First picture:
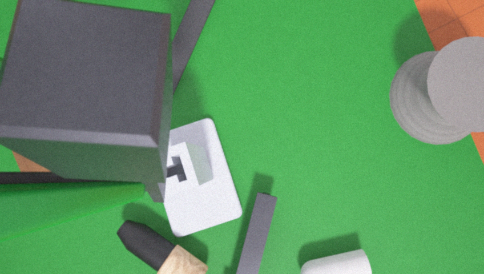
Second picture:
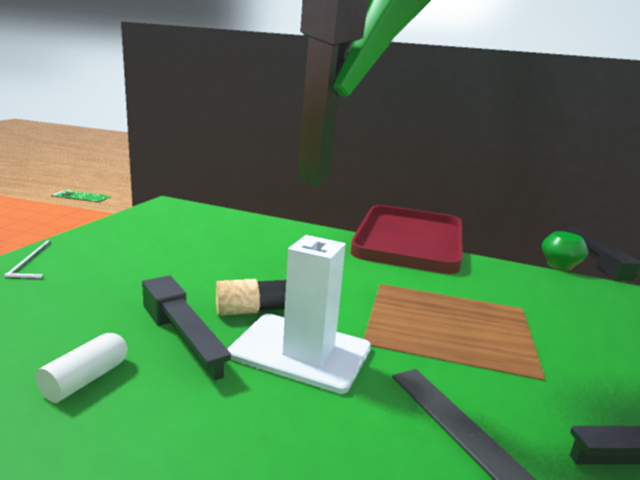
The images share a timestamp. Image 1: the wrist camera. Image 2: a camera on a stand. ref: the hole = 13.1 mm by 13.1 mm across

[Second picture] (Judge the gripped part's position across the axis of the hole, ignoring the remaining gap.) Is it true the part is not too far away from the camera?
No
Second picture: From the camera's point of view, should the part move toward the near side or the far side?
Toward the near side.
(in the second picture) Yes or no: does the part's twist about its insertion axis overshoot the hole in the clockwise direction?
Yes
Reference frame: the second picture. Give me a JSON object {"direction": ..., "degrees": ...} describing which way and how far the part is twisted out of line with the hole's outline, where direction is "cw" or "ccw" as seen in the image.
{"direction": "cw", "degrees": 21}
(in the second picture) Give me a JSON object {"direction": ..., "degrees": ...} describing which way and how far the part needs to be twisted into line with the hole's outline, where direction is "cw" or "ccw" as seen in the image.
{"direction": "ccw", "degrees": 21}
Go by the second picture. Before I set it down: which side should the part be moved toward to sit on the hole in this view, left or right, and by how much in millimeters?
Right, 3.4 millimeters
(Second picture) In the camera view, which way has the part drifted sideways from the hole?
To the left
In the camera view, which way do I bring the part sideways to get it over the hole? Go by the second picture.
To the right
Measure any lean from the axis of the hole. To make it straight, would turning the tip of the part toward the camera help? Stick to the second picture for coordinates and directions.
Yes
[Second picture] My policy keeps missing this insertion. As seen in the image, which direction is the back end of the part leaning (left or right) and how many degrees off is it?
Right, 2 degrees
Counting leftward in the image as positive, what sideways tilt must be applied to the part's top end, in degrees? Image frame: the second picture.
2°
